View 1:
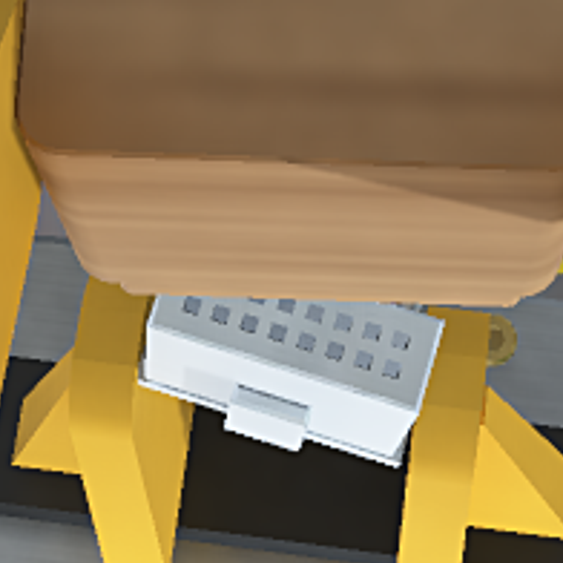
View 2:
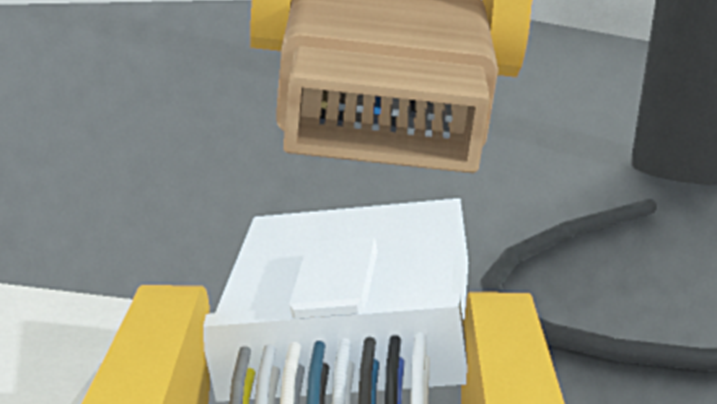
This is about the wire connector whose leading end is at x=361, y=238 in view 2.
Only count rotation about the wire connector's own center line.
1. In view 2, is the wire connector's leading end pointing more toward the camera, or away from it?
away
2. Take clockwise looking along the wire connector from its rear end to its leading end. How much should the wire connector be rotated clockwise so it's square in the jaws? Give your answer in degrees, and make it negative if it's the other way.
9
